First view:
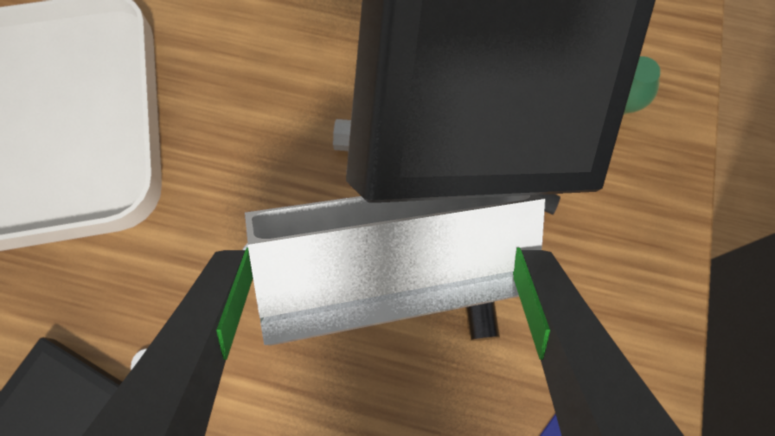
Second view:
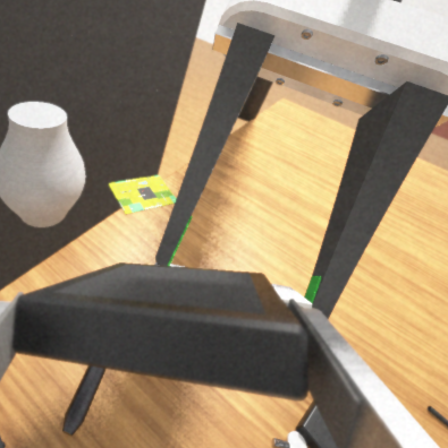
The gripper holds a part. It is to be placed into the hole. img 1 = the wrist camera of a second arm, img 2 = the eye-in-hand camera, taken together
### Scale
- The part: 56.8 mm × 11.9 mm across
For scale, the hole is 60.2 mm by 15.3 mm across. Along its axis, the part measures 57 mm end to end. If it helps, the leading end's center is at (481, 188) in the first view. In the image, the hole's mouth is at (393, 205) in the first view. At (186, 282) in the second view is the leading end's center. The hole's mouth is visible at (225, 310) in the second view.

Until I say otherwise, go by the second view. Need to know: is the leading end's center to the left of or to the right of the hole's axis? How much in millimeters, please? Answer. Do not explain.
Left, 12.2 mm
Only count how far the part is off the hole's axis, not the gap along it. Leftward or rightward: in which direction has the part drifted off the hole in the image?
Leftward
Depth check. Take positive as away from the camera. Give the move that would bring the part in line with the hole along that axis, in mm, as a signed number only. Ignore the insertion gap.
+14.3
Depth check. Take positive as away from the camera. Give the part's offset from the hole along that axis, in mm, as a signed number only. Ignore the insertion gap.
-14.3
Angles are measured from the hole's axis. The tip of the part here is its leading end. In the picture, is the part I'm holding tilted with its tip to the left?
No
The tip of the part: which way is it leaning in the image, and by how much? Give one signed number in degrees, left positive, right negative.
-7°
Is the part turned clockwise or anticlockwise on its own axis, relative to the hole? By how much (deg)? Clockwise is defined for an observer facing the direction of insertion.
Anticlockwise, 8°
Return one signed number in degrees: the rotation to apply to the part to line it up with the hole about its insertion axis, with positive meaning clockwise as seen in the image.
8
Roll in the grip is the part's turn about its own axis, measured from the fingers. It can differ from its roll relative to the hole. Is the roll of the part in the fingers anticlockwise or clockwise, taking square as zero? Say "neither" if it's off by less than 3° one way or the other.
neither
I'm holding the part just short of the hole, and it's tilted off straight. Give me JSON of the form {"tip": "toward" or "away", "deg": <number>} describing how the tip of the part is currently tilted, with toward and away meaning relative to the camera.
{"tip": "away", "deg": 6}
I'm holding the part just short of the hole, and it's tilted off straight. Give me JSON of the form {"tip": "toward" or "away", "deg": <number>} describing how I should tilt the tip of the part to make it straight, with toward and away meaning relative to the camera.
{"tip": "toward", "deg": 6}
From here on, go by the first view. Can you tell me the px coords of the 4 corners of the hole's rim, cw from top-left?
(251, 213), (503, 177), (536, 197), (254, 241)
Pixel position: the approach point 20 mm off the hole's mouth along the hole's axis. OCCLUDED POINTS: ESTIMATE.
(389, 114)
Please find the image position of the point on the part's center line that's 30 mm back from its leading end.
(511, 36)
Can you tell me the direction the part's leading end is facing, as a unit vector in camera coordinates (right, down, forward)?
[-0.11, 0.92, 0.38]
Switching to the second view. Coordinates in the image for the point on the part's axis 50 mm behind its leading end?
(151, 329)
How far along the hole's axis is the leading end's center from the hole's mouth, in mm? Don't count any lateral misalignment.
4.5 mm
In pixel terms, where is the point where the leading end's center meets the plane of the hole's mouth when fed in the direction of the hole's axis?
(186, 279)
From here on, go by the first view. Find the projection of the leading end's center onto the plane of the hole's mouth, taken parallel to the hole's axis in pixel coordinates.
(481, 208)
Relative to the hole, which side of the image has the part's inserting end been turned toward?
Left
